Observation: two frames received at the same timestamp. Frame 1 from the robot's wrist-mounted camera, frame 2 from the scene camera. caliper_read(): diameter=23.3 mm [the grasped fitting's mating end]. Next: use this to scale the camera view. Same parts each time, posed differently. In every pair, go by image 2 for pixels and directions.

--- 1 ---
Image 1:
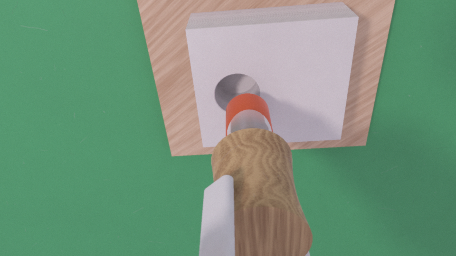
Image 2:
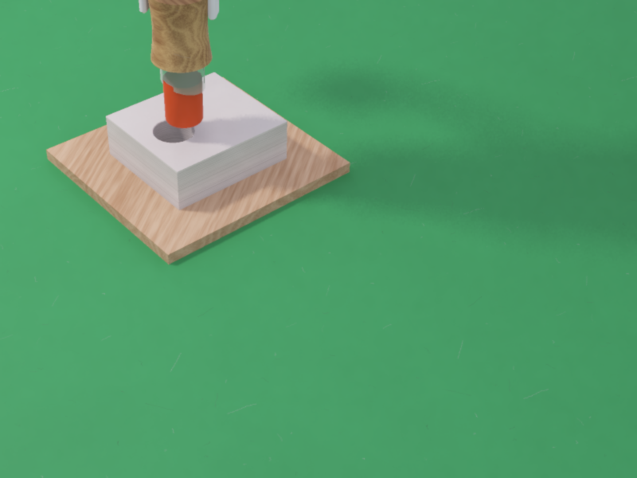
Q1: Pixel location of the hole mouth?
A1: [173, 130]

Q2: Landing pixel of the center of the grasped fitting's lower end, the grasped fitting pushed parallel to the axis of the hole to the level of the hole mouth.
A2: [185, 131]

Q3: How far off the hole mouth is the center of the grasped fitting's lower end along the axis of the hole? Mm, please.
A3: 9.8 mm

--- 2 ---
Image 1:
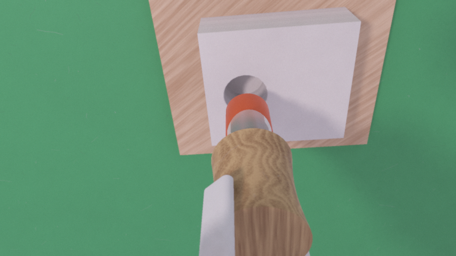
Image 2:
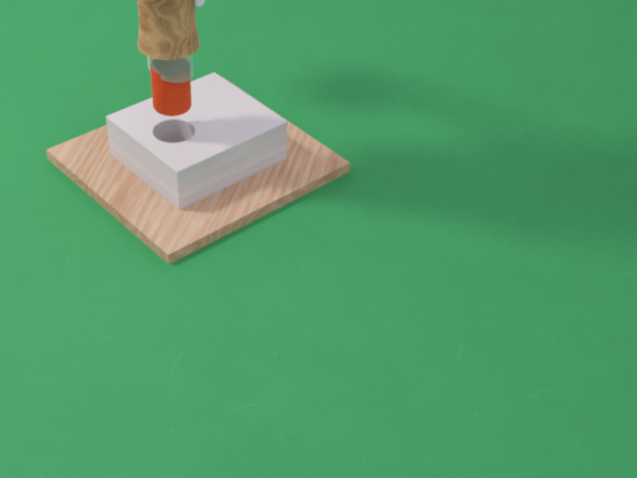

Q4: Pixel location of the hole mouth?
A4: [173, 130]

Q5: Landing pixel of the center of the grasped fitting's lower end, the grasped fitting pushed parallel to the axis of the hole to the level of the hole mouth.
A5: [173, 130]

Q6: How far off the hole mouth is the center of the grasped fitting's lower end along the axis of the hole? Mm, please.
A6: 17.8 mm

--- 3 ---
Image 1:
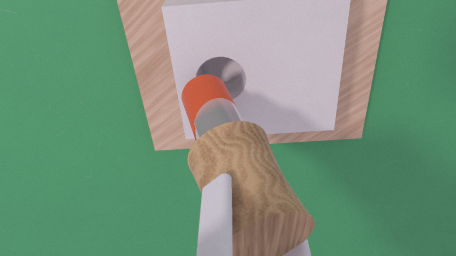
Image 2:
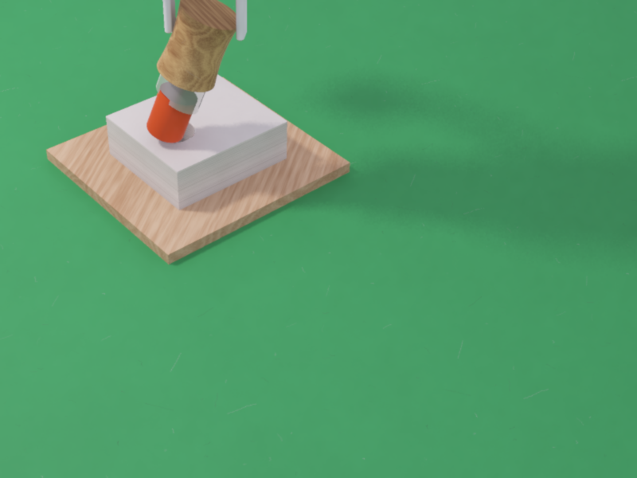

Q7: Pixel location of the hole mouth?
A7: [173, 130]

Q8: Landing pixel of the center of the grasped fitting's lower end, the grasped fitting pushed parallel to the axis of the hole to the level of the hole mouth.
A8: [164, 138]

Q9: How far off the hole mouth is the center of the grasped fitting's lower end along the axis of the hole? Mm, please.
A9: 5.1 mm
